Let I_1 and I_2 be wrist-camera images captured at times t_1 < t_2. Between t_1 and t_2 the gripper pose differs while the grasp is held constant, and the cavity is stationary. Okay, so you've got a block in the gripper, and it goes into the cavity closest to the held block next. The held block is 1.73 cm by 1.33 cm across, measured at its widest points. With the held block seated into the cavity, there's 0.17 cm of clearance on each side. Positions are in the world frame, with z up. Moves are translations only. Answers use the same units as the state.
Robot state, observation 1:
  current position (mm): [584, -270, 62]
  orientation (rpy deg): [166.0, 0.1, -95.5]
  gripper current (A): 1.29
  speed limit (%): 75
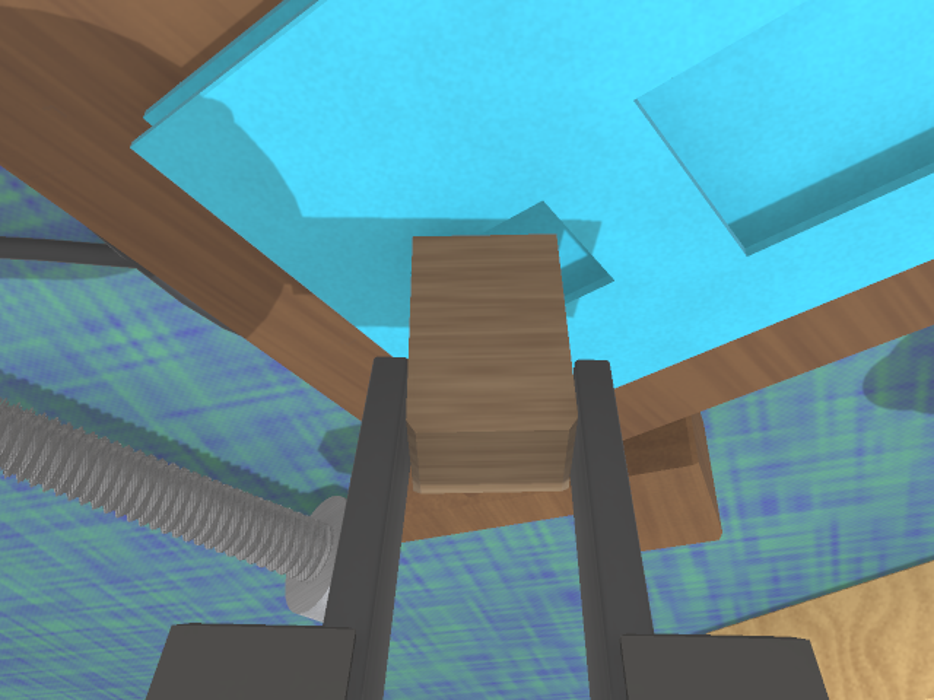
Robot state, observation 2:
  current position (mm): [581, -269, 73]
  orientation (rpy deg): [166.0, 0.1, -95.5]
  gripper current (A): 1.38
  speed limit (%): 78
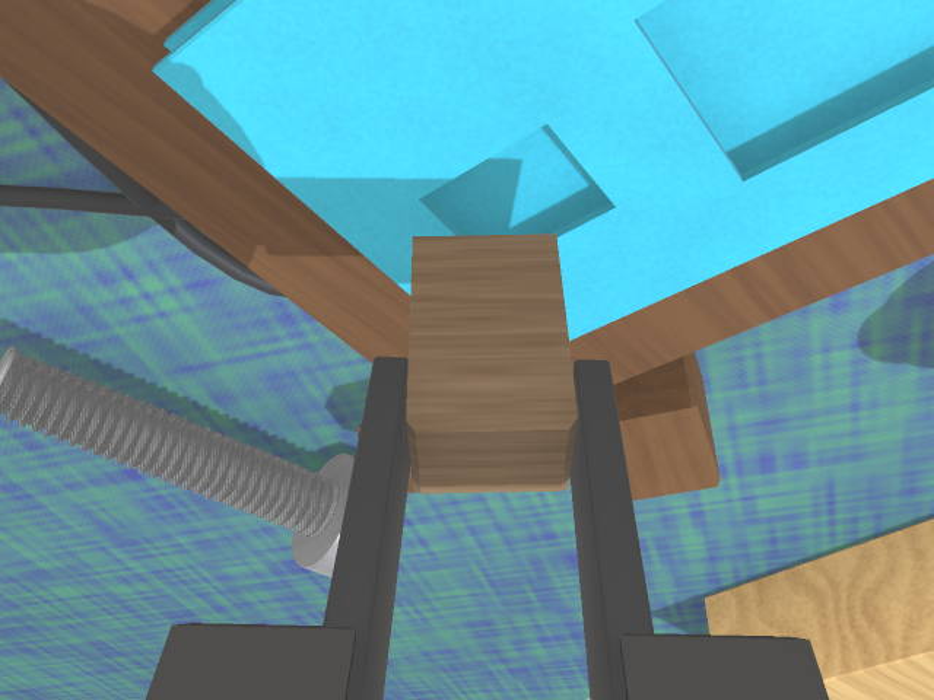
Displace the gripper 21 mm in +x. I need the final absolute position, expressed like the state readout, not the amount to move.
[602, -269, 73]
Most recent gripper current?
1.38 A
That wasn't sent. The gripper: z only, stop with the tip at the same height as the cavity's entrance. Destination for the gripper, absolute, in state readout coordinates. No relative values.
[581, -269, 60]
